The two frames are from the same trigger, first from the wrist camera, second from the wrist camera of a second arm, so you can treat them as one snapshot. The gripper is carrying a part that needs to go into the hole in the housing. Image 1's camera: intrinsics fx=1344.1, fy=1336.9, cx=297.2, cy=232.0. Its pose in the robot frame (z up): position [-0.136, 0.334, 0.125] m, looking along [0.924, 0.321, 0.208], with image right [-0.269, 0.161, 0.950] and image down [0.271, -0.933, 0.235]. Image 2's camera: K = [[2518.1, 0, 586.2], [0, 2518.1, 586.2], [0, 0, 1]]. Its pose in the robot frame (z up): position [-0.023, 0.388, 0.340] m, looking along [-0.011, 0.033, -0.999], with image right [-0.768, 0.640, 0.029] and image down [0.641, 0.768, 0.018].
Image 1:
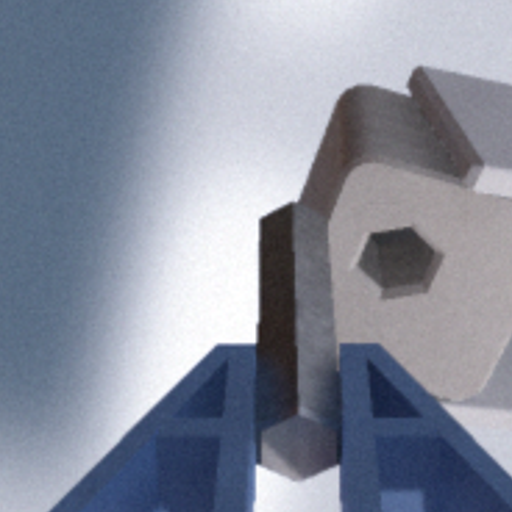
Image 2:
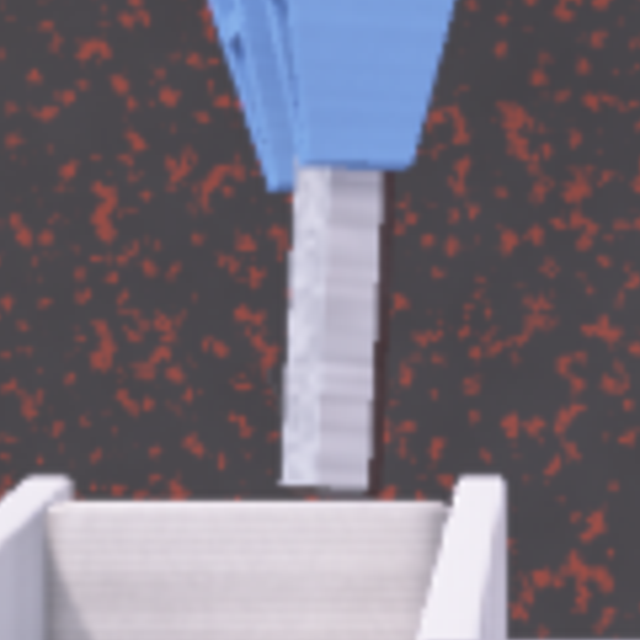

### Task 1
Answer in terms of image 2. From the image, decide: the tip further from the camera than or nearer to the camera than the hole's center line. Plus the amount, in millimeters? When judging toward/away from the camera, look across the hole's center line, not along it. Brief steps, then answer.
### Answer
Image 2: tip at (331, 495), hole at (299, 513)
Image 1: tip at (292, 232), hole at (396, 262)
Let g be the gap along the axis, d the offset away from image 2's camera, and s the offset to the right in image 2
s ≈ 2.3 mm
In image 2 it looks 1.3 mm out along the axis: 1.0 g - 0.06 d = 1.3
In image 1 it looks -9.7 mm across the axis (right is positive): -0.93 d + 0.37 s = -9.7
Solving: g = 2.0 mm, d = 11.3 mm
So: further, 11.3 mm
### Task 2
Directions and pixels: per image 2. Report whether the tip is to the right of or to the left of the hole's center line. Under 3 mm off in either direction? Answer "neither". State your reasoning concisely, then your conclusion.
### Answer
Tip at (331, 495), hole at (299, 513)
Gap along the axis ≈ 1.9 mm
Pushed straight in, it lands at (331, 521)
Its miss has a component of 32.2 px to the right
Scale that way ≈ 13.95 px/mm
Offset = 32.2 / 13.95 = 2.3 mm
So: neither
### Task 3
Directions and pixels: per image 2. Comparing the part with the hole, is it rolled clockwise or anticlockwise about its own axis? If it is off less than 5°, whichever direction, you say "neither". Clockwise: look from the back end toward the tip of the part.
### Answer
anticlockwise
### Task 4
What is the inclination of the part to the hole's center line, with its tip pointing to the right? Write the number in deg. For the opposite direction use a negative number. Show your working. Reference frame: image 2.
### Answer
Tip at (331, 495)
20 mm back along its center line: (343, 228)
If it were straight, that would be at (330, 228)
The difference has a component of 13.2 px to the right
At about 13.46 px/mm, that's 13.2 / 13.46 = 1.0 mm
Its back end leans asin(1.0 / 20) = 3° that way, so its tip points to the left
So: -3
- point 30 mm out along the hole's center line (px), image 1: (421, 464)
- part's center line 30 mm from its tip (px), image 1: (298, 421)
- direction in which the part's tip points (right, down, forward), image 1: [-0.02, -0.50, 0.87]
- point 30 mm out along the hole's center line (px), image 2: (297, 86)
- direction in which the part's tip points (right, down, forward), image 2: [-0.04, 1.00, -0.03]
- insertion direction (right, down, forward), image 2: [0.01, 1.00, -0.03]
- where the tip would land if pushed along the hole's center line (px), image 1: (292, 222)
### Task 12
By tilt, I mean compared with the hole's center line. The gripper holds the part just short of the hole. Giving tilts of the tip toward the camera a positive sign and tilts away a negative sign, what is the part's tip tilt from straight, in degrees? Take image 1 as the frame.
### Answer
-3°
